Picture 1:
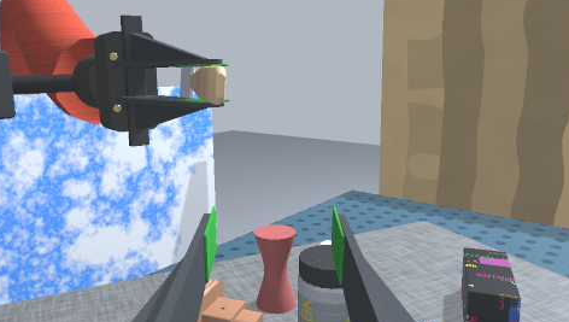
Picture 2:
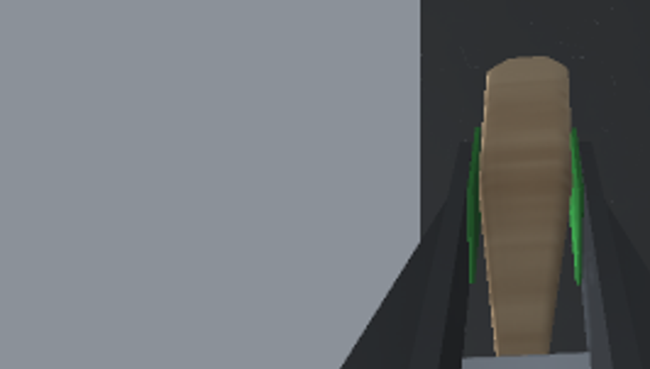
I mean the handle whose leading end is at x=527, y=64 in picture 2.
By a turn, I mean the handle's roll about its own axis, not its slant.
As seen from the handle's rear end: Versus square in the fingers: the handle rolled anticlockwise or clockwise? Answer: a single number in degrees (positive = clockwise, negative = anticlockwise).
-6

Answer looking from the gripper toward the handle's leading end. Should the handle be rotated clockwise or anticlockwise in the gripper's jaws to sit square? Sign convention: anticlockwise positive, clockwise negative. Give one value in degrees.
-6

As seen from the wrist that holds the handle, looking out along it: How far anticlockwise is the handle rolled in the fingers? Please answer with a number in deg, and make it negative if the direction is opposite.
6

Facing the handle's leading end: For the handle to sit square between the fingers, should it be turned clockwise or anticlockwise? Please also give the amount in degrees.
6° anticlockwise
